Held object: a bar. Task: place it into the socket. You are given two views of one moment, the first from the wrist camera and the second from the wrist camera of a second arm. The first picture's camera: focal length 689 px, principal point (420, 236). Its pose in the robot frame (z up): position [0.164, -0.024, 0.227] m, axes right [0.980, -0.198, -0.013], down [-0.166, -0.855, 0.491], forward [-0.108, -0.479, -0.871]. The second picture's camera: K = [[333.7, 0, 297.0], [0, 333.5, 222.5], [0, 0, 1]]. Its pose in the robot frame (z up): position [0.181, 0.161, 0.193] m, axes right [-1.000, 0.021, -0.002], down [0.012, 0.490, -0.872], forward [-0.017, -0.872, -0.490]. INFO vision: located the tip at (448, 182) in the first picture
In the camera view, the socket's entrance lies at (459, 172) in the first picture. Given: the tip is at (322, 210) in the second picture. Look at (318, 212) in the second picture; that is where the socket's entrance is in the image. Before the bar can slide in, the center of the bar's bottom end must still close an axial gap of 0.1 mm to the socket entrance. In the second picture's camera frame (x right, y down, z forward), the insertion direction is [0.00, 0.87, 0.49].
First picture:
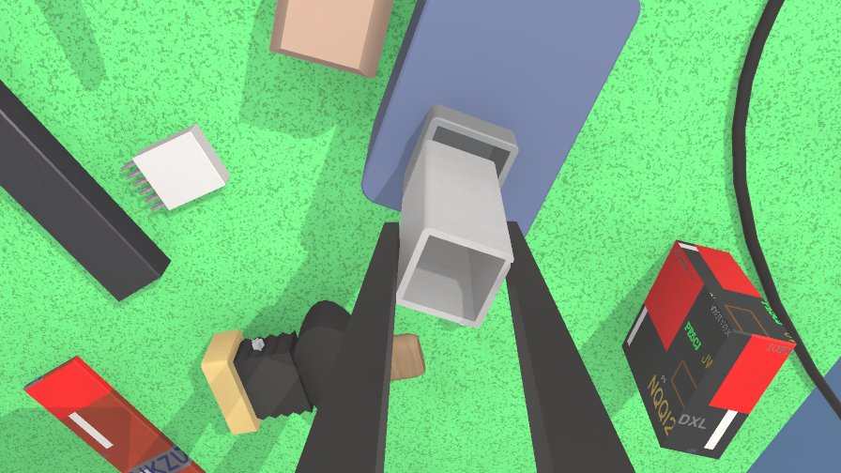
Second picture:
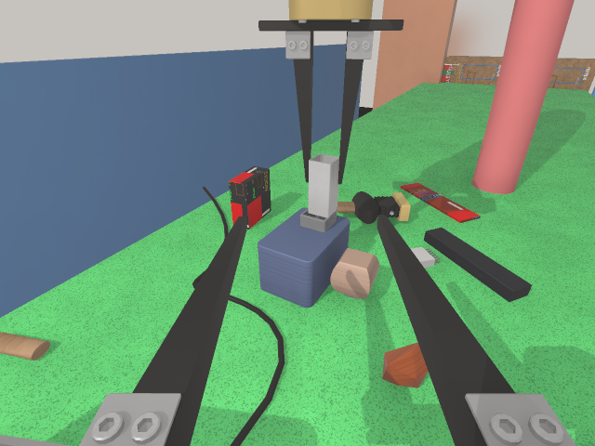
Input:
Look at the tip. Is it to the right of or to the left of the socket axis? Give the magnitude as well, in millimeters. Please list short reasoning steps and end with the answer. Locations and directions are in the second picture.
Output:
Tip at (322, 210), socket at (318, 212)
Gap along the axis ≈ 0.1 mm
Pushed straight in, it lands at (322, 211)
Its miss has a component of 3.8 px right
Scale that way ≈ 1.13 px/mm
Offset = 3.8 / 1.13 = 3.4 mm
=> 3.4 mm right

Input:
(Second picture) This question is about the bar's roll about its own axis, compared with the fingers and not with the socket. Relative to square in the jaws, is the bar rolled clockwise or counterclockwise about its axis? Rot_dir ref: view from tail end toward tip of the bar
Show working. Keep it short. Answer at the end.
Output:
Across its tip, its midline runs from (312, 208) to (332, 213)
Square in the fingers, that would run from (311, 210) to (333, 211)
So it's rolled about 21° clockwise
=> clockwise

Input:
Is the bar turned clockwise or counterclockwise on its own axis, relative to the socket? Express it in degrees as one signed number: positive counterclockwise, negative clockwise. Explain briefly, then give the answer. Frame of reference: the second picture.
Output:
Across its tip, its midline runs from (312, 208) to (332, 213)
Matched to the socket, that would run from (312, 208) to (332, 213)
So it's rolled about 0°
=> 0

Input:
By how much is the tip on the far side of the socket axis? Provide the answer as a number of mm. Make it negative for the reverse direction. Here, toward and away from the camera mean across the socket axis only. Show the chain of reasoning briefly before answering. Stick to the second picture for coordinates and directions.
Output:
The second picture: tip at (322, 210), socket at (318, 212)
The first picture: tip at (448, 182), socket at (459, 172)
Let g be the gap along the axis, d the offset away from the second picture's camera, and s the offset to the right in the second picture
s ≈ 3.4 mm
In the second picture it looks 1.3 mm out along the axis: 0.89 g + 0.46 d = 1.3
In the first picture it looks 2.4 mm out along the axis: 0.41 g + 0.91 d - 0.01 s = 2.4
Solving: g = 0.1 mm, d = 2.6 mm
=> 2.6

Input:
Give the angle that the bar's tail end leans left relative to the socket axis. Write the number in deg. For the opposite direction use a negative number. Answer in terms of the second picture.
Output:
0
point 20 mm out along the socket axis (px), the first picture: (462, 206)
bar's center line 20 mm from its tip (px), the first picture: (449, 217)
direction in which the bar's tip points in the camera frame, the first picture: [0.01, -0.49, 0.87]
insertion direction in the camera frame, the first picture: [0.01, -0.49, 0.87]
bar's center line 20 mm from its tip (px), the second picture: (323, 190)
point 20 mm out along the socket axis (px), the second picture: (319, 191)
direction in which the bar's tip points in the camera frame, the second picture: [0.00, 0.87, 0.49]
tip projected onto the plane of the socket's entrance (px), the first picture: (448, 182)
